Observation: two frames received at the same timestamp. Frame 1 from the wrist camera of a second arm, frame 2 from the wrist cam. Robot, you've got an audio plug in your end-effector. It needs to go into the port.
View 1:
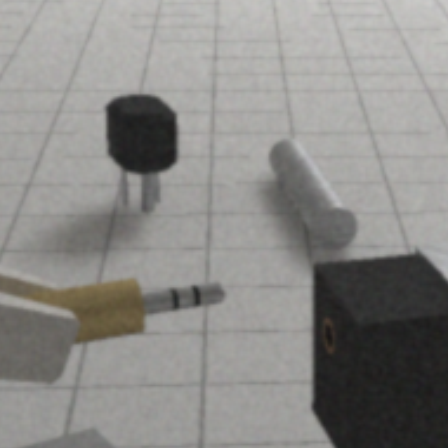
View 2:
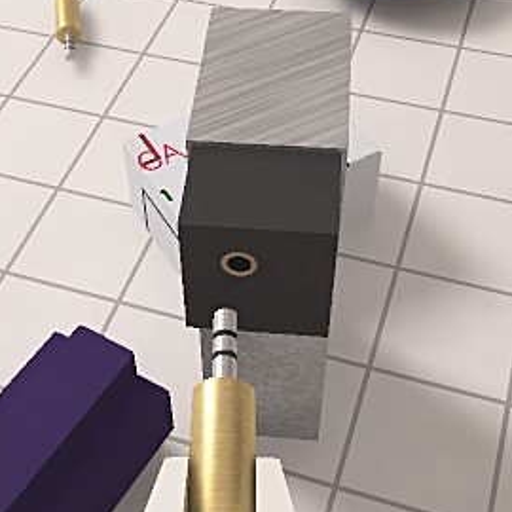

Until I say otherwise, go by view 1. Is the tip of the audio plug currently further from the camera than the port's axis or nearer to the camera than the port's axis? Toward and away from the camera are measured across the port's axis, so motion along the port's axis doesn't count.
Nearer
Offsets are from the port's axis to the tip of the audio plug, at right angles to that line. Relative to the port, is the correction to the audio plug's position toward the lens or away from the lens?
Away from the lens
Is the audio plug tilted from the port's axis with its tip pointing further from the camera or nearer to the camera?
Further
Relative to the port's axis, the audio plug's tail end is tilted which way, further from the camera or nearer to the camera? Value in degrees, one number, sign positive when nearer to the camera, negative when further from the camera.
4
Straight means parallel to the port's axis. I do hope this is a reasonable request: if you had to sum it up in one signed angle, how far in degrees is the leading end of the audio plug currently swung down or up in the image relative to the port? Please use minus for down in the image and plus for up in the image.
+3°
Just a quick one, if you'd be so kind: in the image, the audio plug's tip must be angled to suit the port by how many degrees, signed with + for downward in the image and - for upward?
+3°
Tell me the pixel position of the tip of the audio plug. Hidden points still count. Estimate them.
(222,291)
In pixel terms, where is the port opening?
(329,335)
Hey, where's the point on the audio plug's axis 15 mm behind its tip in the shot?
(131,306)
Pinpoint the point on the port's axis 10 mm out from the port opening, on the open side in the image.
(271,342)
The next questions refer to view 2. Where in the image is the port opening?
(239,264)
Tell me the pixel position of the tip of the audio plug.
(225,313)
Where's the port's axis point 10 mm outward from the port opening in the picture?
(233,310)
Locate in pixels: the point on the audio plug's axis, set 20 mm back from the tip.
(223,432)
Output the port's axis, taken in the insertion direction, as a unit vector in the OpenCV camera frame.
[0.12, -0.75, 0.65]
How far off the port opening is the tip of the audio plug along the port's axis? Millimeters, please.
18.0 mm
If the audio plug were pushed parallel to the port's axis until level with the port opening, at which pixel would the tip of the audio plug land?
(237,224)
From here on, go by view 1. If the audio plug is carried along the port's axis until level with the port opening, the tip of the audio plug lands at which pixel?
(329,280)
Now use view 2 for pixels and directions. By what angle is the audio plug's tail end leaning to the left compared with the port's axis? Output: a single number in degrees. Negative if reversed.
-5
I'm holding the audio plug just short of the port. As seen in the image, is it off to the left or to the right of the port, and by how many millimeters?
To the left, 1.2 mm
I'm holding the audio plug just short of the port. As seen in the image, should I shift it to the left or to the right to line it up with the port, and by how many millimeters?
To the right, 1.2 mm
